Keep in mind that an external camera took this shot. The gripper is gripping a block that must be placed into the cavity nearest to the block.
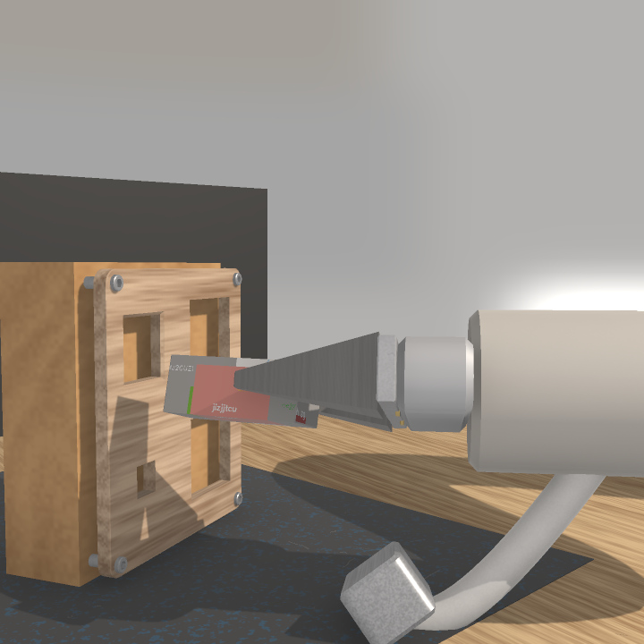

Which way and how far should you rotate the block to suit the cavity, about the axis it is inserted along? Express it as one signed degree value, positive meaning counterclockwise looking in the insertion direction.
+16°
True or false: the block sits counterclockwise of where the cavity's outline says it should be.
False.
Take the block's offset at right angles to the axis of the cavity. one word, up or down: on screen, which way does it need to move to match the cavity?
up
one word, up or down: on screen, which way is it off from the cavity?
down
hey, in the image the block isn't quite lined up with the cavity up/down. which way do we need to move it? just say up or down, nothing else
up
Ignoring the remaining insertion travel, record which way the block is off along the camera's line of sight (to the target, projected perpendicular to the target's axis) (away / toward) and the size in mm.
Toward, 8.0 mm
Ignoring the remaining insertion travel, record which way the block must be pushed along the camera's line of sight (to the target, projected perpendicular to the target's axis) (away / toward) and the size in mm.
Away, 8.0 mm
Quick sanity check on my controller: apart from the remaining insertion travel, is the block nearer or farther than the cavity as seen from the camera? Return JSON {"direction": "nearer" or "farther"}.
{"direction": "nearer"}
